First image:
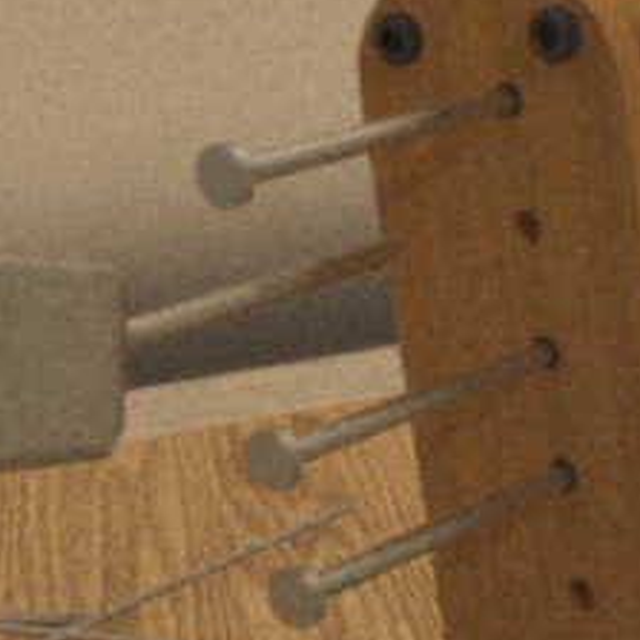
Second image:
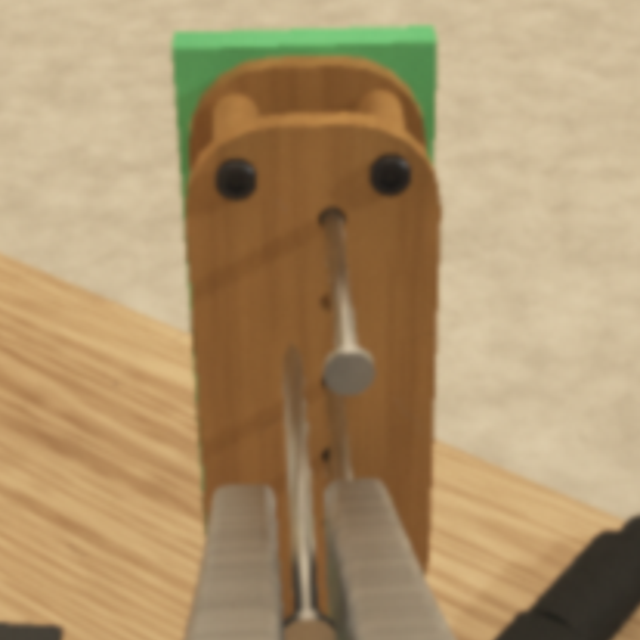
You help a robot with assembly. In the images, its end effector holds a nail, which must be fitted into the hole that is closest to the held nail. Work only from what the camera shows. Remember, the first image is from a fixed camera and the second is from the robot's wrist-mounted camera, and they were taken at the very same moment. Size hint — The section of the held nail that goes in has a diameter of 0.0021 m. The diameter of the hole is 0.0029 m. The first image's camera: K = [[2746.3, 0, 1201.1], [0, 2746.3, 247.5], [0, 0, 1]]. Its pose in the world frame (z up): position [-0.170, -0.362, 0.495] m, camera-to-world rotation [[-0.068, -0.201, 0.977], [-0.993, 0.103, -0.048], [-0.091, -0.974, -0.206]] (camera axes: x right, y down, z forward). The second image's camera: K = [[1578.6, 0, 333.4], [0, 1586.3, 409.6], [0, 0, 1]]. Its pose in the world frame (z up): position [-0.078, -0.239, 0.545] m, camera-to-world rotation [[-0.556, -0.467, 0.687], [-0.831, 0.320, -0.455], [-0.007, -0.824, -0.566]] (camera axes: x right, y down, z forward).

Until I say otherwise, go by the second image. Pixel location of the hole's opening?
(333, 303)

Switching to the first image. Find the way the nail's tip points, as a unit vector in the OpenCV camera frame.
[0.45, -0.23, 0.86]

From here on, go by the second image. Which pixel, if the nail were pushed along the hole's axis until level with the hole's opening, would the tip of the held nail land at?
(288, 301)

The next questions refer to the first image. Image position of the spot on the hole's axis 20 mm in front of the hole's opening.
(343, 288)

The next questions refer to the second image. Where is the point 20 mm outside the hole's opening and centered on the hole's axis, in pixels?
(343, 407)

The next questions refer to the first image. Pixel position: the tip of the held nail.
(404, 246)

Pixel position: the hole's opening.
(526, 227)

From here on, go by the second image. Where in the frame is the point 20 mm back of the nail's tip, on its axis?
(297, 457)

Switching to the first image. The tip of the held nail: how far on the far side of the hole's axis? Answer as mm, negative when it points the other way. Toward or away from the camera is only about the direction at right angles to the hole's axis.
4.5

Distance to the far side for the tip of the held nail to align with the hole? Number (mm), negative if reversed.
-4.5

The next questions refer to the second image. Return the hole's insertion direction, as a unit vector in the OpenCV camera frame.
[-0.05, -0.57, 0.82]

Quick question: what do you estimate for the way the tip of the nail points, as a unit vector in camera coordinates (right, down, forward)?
[-0.05, -0.57, 0.82]

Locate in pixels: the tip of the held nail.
(291, 343)

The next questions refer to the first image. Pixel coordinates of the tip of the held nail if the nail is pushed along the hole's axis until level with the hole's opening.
(479, 222)
